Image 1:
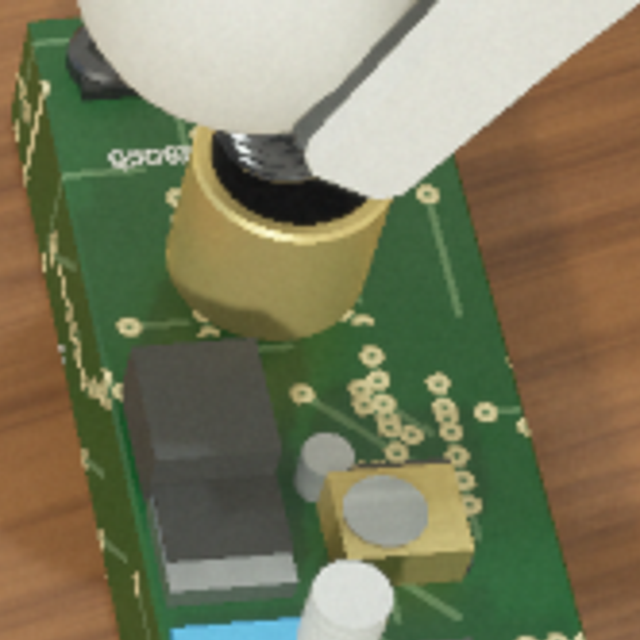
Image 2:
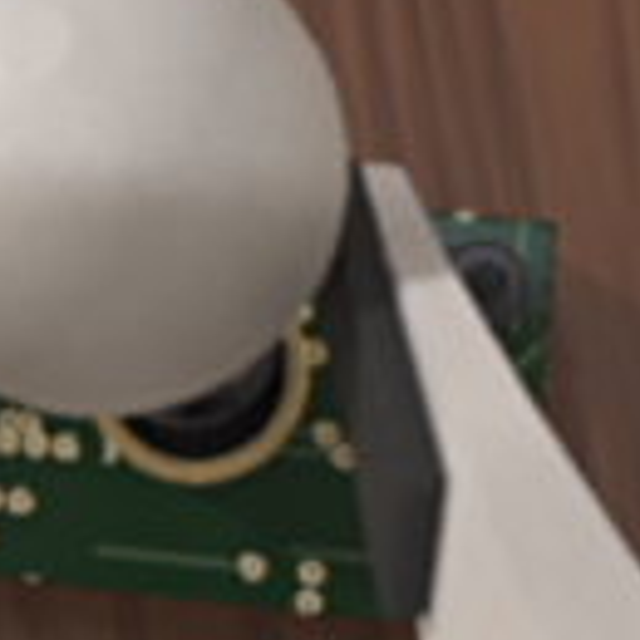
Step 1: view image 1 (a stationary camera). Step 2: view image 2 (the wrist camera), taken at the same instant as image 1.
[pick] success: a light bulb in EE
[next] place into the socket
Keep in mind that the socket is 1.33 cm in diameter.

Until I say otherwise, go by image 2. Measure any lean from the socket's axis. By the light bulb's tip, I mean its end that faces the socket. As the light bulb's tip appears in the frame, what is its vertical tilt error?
Tip tilted down
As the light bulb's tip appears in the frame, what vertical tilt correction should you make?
Tip tilted up
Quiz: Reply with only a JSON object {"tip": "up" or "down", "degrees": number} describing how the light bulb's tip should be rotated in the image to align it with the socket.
{"tip": "up", "degrees": 18}
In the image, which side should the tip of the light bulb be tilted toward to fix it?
Left
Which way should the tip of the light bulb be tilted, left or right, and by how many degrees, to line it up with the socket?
Left, 8 degrees
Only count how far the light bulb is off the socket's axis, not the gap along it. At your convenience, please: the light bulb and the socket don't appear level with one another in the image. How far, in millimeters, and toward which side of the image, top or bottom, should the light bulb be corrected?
Toward the bottom, 1.2 mm
